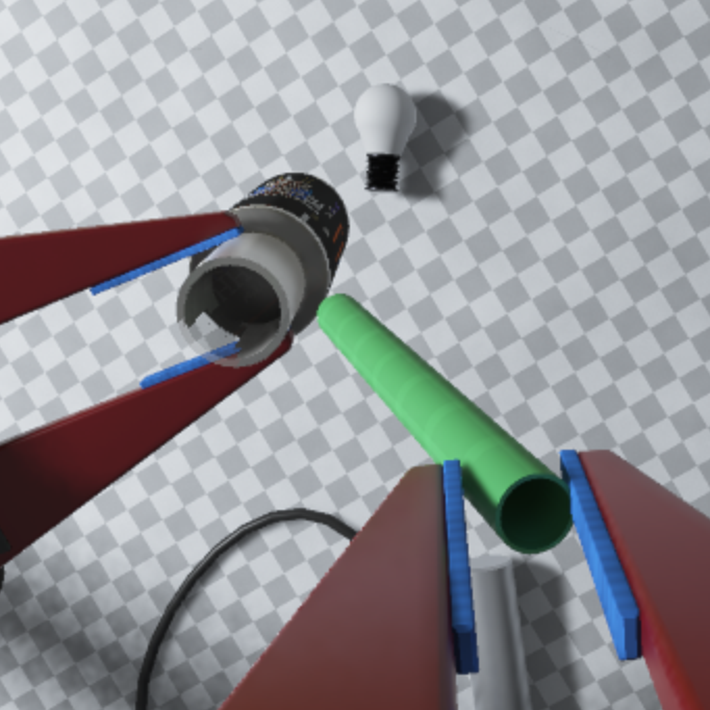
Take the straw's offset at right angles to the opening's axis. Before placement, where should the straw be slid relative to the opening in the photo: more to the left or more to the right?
It should be slid more to the left.
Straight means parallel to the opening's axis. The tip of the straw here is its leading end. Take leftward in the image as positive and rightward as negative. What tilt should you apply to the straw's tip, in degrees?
-14.1°
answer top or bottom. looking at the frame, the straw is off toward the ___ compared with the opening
top
